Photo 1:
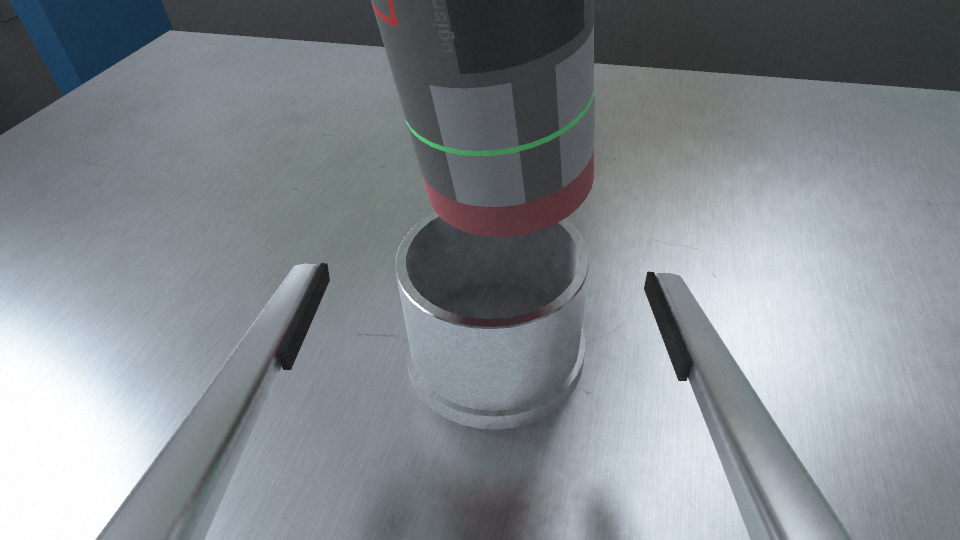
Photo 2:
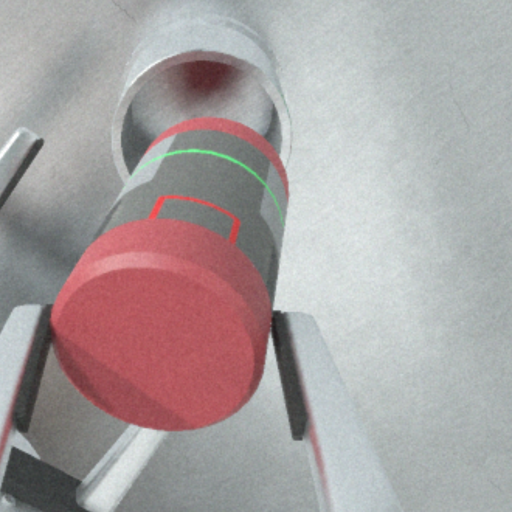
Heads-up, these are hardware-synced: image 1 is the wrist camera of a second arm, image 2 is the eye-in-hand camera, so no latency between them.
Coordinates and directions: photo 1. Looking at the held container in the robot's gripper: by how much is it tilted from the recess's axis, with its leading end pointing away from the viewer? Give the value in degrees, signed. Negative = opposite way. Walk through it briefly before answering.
If it were straight, the held container would be seen about 55° from end-on
It's seen about 49° from end-on
Its tail end leans 55 - 49 = 6° toward the viewer, so its leading end points away from the viewer
Answer: +6
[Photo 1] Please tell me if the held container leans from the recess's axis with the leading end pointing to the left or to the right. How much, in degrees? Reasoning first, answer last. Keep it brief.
Leading end at [510, 181]
30 mm back along its center line: [495, 81]
If it were straight, that would be at [509, 73]
The difference has a component of 14.5 px to the left
At about 4.41 px/mm, that's 14.5 / 4.41 = 3.3 mm
Its tail end leans asin(3.3 / 30) = 6° that way, so its leading end points to the right
Answer: 6° right
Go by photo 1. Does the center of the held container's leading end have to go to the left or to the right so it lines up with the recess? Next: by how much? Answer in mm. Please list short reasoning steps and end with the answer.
Leading end at [510, 181], recess at [491, 254]
Gap along the axis ≈ 26.8 mm
Pushed straight in, it lands at [510, 257]
Its miss has a component of 18.5 px to the right
Scale that way ≈ 3.39 px/mm
Offset = 18.5 / 3.39 = 5.5 mm
Answer: 5.5 mm left
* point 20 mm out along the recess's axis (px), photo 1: [489, 200]
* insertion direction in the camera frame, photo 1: [0.04, 0.73, 0.69]
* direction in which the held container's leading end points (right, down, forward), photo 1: [0.15, 0.64, 0.75]
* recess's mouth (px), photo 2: [200, 143]
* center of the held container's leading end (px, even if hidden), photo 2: [212, 189]
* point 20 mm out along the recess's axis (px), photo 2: [200, 166]
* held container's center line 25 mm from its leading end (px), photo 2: [198, 228]
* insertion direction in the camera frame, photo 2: [0.06, -0.54, 0.84]
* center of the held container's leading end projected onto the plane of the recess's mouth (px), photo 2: [212, 156]
